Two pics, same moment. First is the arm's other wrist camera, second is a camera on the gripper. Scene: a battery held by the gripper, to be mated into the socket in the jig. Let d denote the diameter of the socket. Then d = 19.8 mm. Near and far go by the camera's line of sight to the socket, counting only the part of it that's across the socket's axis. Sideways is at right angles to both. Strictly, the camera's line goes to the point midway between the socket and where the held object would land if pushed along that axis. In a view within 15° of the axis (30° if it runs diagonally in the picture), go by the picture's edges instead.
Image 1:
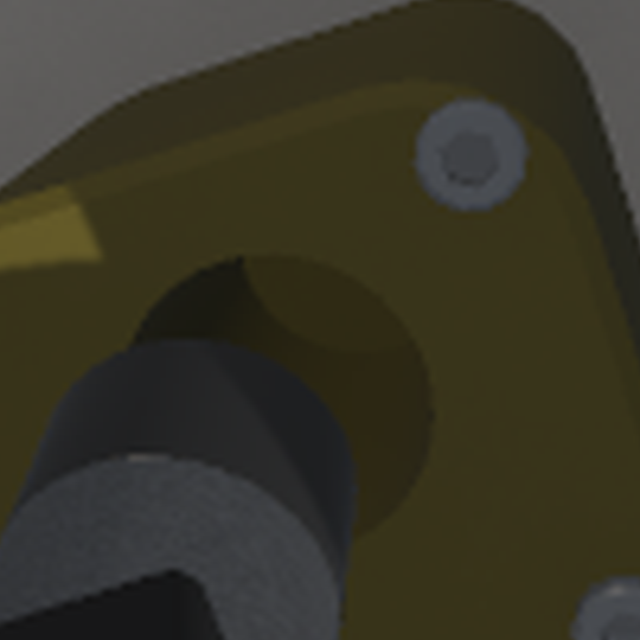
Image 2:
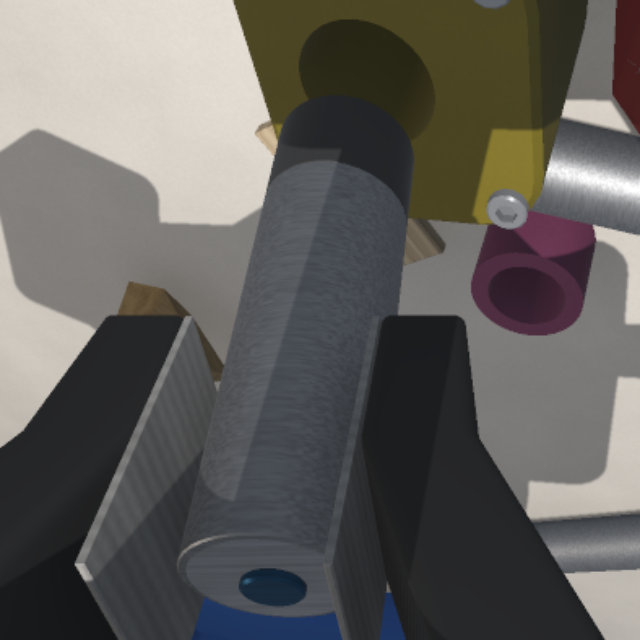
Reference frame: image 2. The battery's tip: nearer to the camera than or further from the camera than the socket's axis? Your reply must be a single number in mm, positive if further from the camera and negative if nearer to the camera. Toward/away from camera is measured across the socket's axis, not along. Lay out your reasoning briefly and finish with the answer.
Image 2: leading end at [347, 152], socket at [367, 86]
Image 1: leading end at [197, 478], socket at [274, 408]
Let g be the gap along the axis, d the offset away from image 2's camera, and s the offset to the right in image 2
s ≈ 1.3 mm
In image 2 it looks 8.8 mm out along the axis: 0.63 g + 0.78 d - 0.01 s = 8.8
In image 1 it looks -2.2 mm across the axis (right is positive): -0.98 d + 0.21 s = -2.2
Solving: g = 10.9 mm, d = 2.5 mm
Answer: 2.5
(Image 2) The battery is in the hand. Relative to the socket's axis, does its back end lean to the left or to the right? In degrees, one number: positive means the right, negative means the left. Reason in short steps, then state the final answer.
Leading end at [347, 152]
50 mm back along its center line: [296, 454]
If it were straight, that would be at [212, 446]
The difference has a component of 77.9 px to the right
At about 9.7 px/mm, that's 77.9 / 9.7 = 8.0 mm
Its back end leans asin(8.0 / 50) = 9° that way, so its leading end points to the left
Answer: 9
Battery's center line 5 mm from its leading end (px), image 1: [185, 524]
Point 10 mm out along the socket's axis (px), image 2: [346, 130]
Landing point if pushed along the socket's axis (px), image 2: [369, 104]
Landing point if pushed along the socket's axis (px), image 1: [230, 417]
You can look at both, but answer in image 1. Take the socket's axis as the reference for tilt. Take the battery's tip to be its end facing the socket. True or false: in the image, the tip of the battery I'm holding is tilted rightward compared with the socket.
False
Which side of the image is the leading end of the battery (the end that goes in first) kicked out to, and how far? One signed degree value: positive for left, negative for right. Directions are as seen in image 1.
7°
